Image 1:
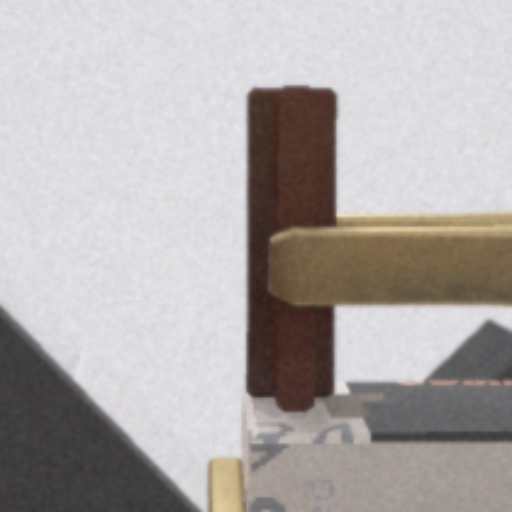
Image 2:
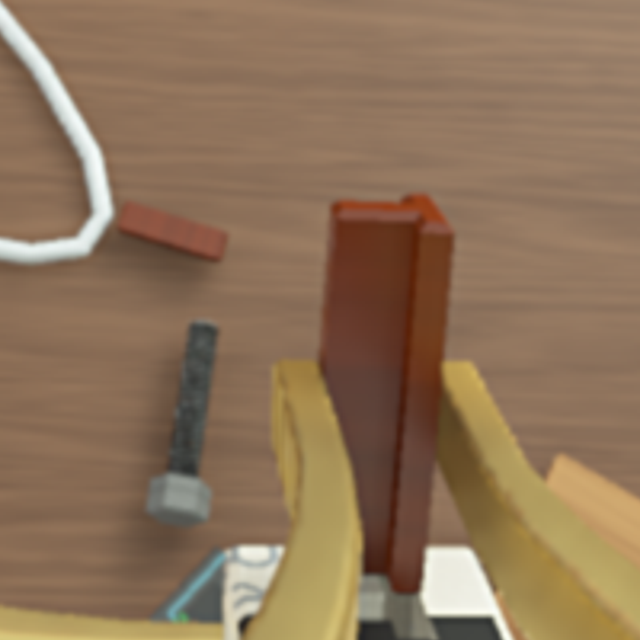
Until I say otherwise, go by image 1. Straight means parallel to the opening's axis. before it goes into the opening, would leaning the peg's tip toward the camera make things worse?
yes
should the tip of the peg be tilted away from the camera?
yes
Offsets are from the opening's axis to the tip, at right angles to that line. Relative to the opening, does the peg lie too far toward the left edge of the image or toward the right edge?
It lies too far toward the left edge.
